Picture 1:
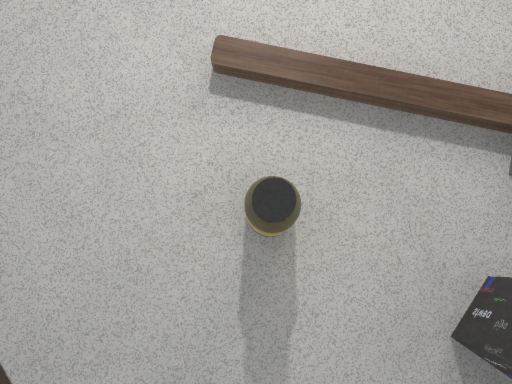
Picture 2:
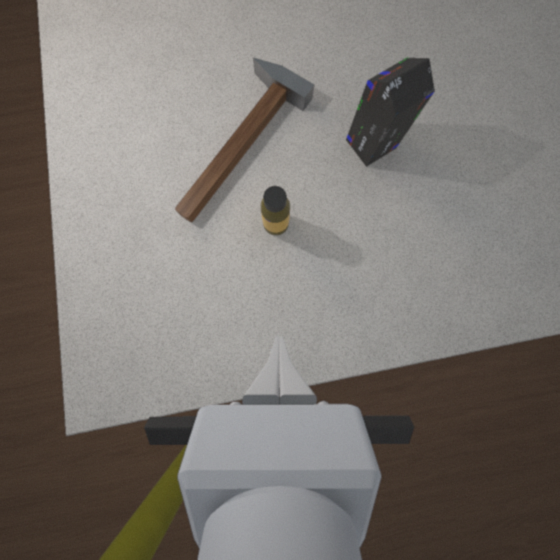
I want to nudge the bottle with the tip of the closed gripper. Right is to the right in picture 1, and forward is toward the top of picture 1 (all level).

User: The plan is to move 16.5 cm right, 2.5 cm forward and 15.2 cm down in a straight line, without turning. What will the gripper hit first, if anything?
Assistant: Nothing
